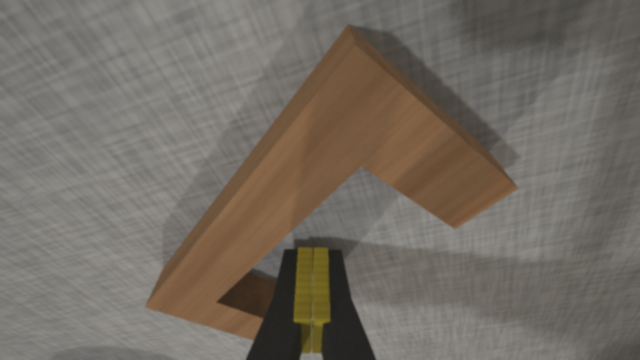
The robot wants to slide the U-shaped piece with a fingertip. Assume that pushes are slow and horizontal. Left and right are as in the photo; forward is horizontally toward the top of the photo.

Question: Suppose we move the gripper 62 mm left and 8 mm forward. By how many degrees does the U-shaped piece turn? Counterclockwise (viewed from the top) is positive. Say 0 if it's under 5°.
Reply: -32

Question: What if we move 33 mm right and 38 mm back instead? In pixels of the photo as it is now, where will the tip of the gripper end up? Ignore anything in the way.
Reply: [384, 313]

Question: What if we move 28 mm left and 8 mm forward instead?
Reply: [239, 254]
